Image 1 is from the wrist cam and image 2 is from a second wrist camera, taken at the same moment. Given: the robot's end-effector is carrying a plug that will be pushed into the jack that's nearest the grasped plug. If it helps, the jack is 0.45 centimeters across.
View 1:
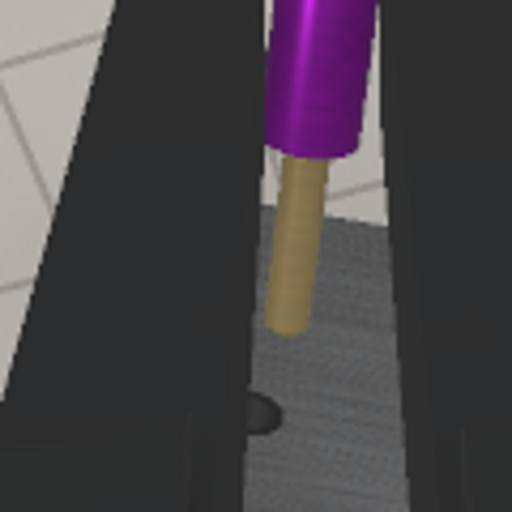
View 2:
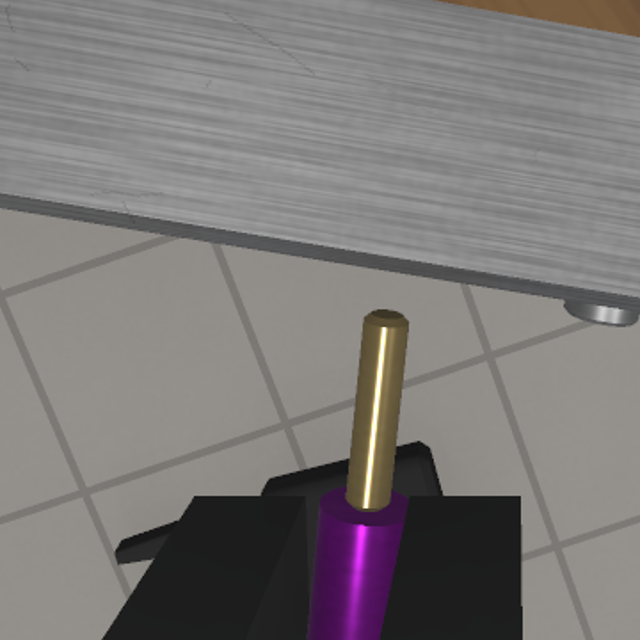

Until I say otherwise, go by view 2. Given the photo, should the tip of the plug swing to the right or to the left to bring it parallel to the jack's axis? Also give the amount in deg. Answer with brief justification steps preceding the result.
Tip at [387, 314]
20 mm back along its center line: [365, 525]
If it were straight, that would be at [352, 528]
The difference has a component of 12.2 px to the right
At about 11.16 px/mm, that's 12.2 / 11.16 = 1.1 mm
Its rear end leans asin(1.1 / 20) = 3° that way, so its tip points to the left
Answer: 3 degrees right

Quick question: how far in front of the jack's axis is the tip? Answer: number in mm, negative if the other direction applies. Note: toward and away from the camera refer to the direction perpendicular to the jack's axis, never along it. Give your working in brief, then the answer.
View 2: tip at [387, 314], jack at [422, 236]
View 1: tip at [285, 328], jack at [247, 412]
Let g be the gap along the axis, d the offset away from view 2's camera, and s the offset to the right in view 2
s ≈ -1.9 mm
In view 2 it looks 7.2 mm out along the axis: 0.98 g - 0.19 d = 7.2
In view 1 it looks 7.4 mm out along the axis: 0.82 g + 0.57 d - 0.01 s = 7.4
Solving: g = 7.7 mm, d = 1.9 mm
Answer: -1.9

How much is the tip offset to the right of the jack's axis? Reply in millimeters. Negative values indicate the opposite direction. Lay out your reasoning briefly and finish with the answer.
Tip at [387, 314], jack at [422, 236]
Gap along the axis ≈ 7.7 mm
Pushed straight in, it lands at [401, 228]
Its miss has a component of 22.5 px to the left
Scale that way ≈ 11.8 px/mm
Offset = 22.5 / 11.8 = 1.9 mm
Answer: -1.9

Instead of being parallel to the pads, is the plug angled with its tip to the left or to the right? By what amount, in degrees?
7 degrees right

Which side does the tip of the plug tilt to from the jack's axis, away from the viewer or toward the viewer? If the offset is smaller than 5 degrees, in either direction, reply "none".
none

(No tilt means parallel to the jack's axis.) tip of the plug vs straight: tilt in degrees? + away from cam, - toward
-2°
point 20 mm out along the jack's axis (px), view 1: [285, 210]
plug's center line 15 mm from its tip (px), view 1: [305, 170]
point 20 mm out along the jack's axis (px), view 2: [385, 458]
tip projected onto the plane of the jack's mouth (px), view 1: [271, 403]
